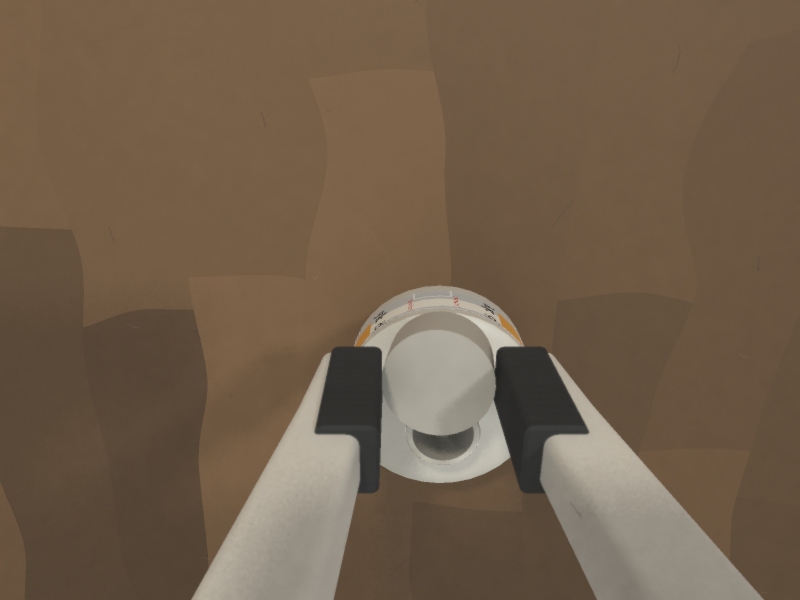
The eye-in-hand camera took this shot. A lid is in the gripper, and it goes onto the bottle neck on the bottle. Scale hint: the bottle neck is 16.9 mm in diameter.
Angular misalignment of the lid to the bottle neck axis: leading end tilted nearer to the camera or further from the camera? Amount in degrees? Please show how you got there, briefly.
If it were straight, the lid would be seen about 26° from end-on
It's seen about 22° from end-on
Its rear end leans 26 - 22 = 4° nearer to the camera, so its leading end points further from the camera
Final answer: 4° further
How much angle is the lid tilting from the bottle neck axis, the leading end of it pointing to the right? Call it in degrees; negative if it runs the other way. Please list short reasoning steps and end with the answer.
Leading end at (440,360)
10 mm back along its center line: (438,379)
If it were straight, that would be at (443,383)
The difference has a component of 4.4 px to the left
At about 5.2 px/mm, that's 4.4 / 5.2 = 0.8 mm
Its rear end leans asin(0.8 / 10) = 5° that way, so its leading end points to the right
Final answer: +5
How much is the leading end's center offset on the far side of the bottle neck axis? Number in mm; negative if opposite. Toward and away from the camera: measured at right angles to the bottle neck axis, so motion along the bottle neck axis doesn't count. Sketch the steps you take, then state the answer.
Leading end at (440,360), bottle neck at (443,434)
Gap along the axis ≈ 2.7 mm
Pushed straight on, it lands at (440,354)
Its miss has a component of 79.7 px nearer to the camera
Scale that way ≈ 4.02 px/mm
Offset = 79.7 / 4.02 = 19.8 mm
Final answer: -19.8
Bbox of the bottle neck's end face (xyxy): [405, 401, 480, 465]
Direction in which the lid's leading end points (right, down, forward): [0.13, -0.28, 0.95]
